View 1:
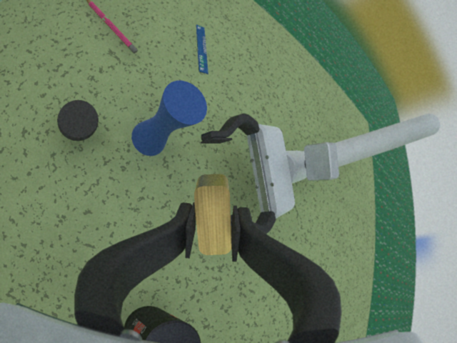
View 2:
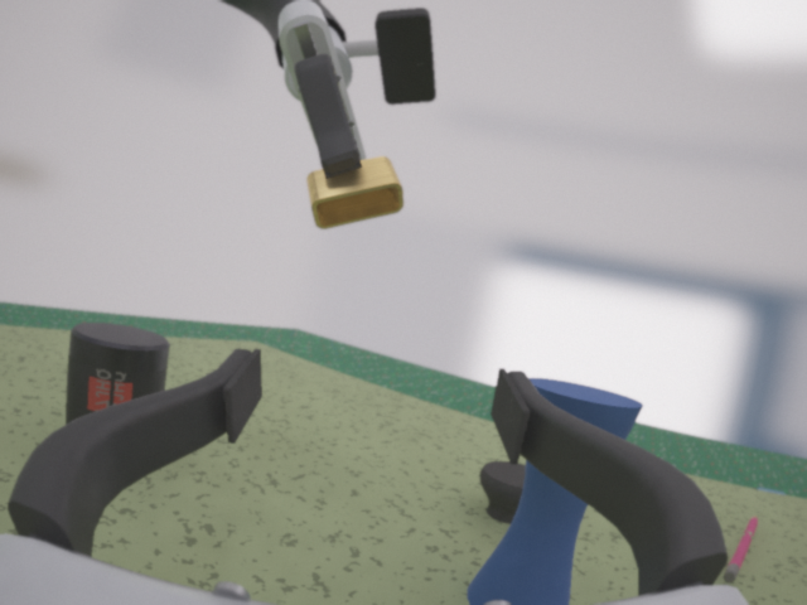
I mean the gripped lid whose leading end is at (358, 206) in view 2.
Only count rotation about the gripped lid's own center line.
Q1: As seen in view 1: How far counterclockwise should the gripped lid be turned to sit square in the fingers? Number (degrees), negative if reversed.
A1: -7
